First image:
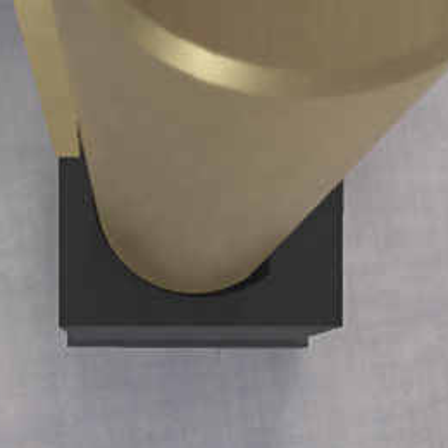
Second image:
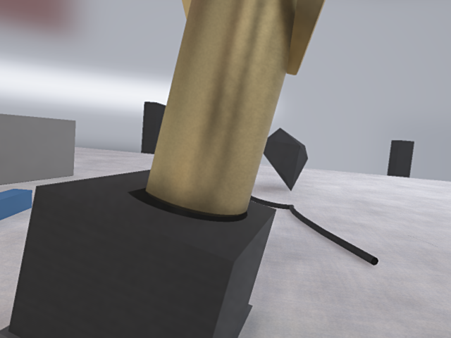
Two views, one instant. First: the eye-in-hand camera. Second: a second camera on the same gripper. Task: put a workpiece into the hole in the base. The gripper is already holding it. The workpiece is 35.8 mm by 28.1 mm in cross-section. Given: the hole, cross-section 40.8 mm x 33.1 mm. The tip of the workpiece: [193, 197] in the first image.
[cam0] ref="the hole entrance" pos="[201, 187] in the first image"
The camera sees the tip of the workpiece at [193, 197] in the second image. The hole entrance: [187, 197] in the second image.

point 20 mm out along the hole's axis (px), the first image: [210, 158]
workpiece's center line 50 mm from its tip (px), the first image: [218, 108]
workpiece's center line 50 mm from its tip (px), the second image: [233, 45]
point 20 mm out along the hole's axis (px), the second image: [202, 138]
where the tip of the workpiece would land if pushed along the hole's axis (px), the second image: [193, 198]
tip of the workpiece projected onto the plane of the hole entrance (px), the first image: [193, 197]

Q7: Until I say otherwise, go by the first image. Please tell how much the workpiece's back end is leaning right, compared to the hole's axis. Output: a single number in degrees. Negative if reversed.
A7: 0

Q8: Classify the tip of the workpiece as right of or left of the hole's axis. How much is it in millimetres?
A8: left, 1.5 mm

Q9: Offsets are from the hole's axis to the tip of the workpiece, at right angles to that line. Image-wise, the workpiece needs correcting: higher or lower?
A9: Higher

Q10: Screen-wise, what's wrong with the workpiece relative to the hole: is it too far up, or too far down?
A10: It's too far down on the screen.

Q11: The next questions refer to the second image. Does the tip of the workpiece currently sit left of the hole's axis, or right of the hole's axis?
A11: right

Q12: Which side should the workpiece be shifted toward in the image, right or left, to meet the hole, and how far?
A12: Left, 2.0 mm
